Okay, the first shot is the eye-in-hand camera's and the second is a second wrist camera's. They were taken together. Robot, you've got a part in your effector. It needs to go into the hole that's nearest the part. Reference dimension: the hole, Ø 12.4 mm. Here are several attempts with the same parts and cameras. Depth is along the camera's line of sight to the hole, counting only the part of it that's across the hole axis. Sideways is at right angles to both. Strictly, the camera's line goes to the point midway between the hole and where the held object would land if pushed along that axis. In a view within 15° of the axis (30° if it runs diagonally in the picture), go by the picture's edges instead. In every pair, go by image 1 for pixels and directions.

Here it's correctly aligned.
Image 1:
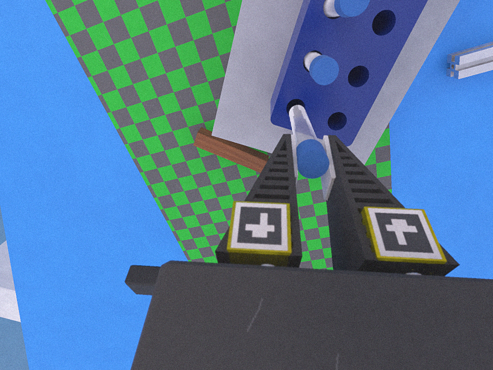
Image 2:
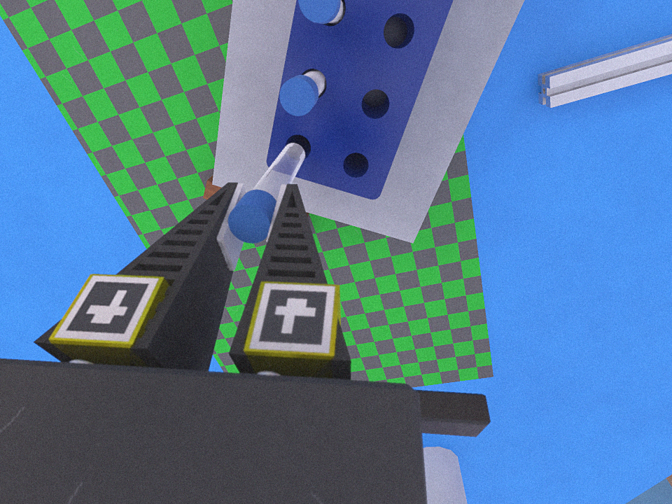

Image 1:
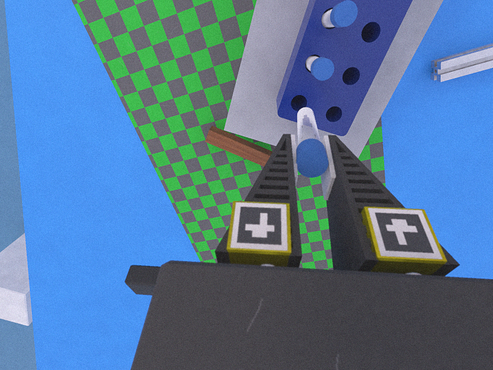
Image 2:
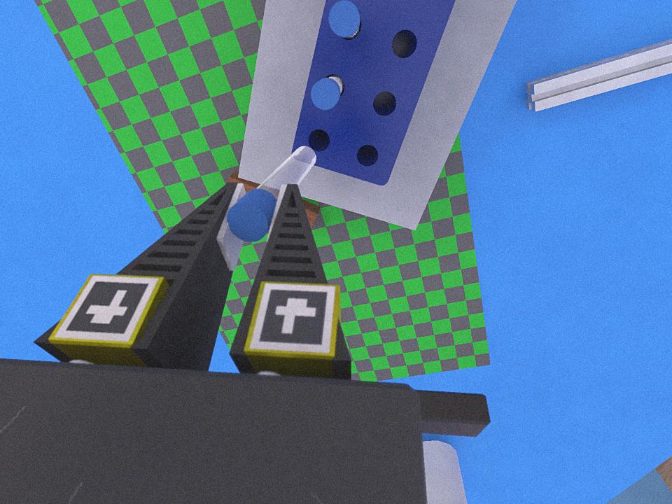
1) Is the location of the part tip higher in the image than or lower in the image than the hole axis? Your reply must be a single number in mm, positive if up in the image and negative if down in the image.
+2

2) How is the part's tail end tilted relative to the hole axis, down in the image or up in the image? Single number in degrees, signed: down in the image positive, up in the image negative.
0

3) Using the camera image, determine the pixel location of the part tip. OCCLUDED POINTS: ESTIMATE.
(305, 115)

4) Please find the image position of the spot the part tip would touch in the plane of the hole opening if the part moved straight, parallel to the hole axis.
(298, 100)

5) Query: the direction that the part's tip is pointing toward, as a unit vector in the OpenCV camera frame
[0.15, -0.48, 0.86]
